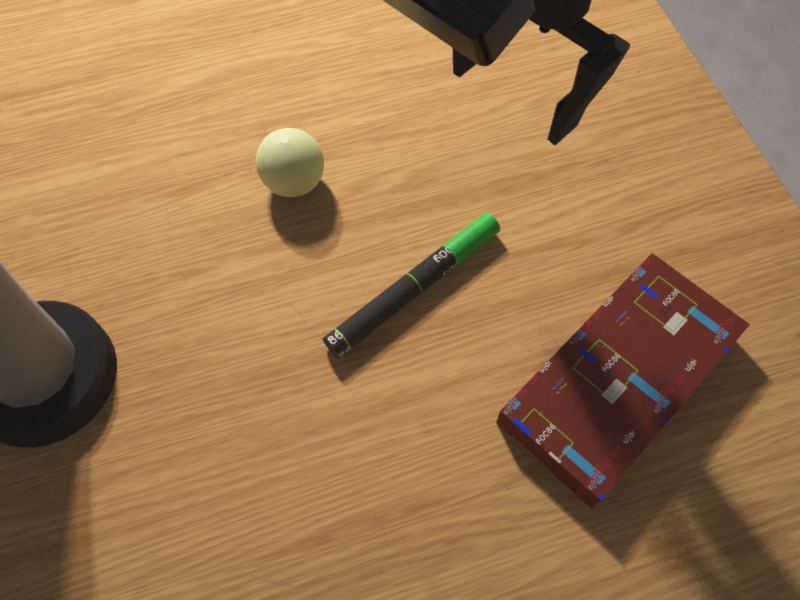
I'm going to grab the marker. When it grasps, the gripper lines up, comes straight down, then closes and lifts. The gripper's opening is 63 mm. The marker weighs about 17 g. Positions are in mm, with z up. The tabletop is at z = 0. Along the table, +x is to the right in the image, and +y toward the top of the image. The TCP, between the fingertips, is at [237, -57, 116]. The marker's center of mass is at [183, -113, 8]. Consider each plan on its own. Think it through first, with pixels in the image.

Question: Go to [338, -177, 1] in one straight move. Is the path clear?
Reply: Path of the gripper's tip: [514, 98] to [666, 379]
Height above the table: 116 mm to 1 mm
After 158 mm, a finger hits the box at [695, 354].
Answer: No.

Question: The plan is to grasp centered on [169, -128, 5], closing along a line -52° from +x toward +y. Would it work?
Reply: Open fingertips: [364, 272] and [424, 340]
Their height above the table: 5 mm
Way in: clear.
The fingers overlap it by 11 mm from their tips.
Width at the pads: 16 mm
Once gripped, the pads press on it head-on.
Weight: about 17 g
Center of mass: [415, 282], 20 mm horizontally from the middle of where it's gripped
The pads can hold that.
Answer: Yes.

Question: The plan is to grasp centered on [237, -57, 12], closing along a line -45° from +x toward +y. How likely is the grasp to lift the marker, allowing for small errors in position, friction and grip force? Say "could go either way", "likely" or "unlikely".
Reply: Open fingertips: [459, 179] and [529, 233]
Their height above the table: 12 mm
Way in: clear.
The fingers overlap it by 4 mm from their tips.
They meet a corner or a slope.
That's too steep for friction to hold.
Answer: unlikely

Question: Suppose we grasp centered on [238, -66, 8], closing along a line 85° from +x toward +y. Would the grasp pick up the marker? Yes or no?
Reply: Open fingertips: [492, 261] and [495, 183]
Their height above the table: 8 mm
Way in: clear.
The fingers overlap it by 8 mm from their tips.
They meet a corner or a slope.
That's too steep for friction to hold.
Answer: No

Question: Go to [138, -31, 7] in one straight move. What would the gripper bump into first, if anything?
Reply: Path of the gripper's tip: [514, 98] to [349, 181]
Height above the table: 116 mm to 7 mm
After 131 mm, a finger hits the ball at [319, 147].
Answer: The ball
